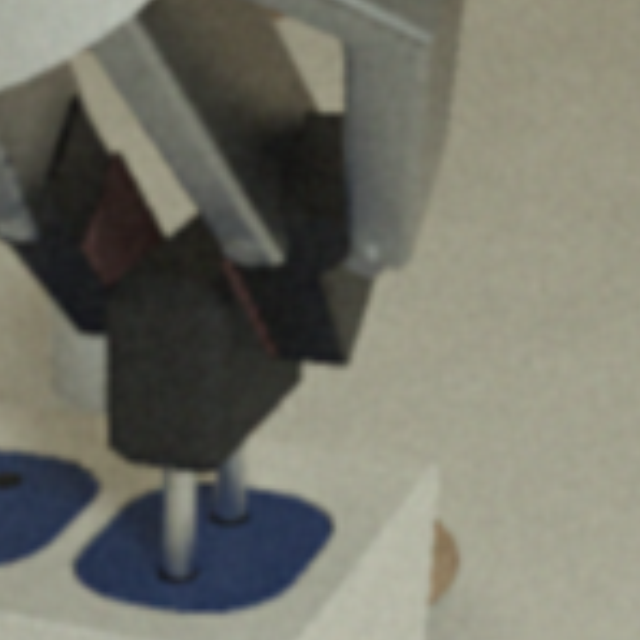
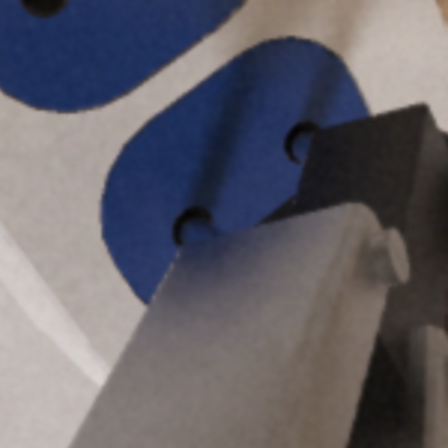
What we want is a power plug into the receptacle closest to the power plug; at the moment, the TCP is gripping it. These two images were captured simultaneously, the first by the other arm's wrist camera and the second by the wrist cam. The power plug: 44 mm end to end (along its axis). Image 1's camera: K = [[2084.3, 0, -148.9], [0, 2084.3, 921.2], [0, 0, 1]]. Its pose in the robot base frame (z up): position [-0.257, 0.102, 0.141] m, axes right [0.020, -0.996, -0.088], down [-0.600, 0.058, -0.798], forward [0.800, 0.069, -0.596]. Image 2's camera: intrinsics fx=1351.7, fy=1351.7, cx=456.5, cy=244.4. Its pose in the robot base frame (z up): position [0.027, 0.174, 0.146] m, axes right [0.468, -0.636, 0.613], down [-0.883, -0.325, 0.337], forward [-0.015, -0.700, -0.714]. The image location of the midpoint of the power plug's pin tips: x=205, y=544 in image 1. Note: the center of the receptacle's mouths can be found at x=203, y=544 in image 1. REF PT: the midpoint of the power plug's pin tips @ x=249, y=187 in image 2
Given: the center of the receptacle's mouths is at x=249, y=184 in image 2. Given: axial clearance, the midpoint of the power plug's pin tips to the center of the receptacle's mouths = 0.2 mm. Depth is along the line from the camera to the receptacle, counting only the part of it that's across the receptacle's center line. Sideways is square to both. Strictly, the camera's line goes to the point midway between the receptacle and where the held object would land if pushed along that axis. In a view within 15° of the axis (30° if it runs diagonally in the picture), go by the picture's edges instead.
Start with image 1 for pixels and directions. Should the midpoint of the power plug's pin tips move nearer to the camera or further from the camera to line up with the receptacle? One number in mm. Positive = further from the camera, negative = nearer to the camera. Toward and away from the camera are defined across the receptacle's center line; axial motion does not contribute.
+0.3
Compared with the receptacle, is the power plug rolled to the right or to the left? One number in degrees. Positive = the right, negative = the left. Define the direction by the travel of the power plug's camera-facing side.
0.0
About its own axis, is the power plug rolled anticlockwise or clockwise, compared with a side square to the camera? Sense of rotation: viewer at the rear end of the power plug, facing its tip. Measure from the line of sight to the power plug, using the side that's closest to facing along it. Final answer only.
clockwise
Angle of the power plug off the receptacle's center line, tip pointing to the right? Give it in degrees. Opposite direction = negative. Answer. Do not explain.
+0.1
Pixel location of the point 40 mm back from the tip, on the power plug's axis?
x=208, y=272
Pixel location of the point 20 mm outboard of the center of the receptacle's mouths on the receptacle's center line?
x=205, y=414
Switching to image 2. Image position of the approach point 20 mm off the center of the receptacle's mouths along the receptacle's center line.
x=332, y=234
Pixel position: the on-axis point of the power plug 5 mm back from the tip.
x=269, y=199
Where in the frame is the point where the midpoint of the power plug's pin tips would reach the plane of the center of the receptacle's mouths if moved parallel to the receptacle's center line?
x=249, y=187
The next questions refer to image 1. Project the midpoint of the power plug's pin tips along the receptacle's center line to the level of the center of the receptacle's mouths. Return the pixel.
x=205, y=545
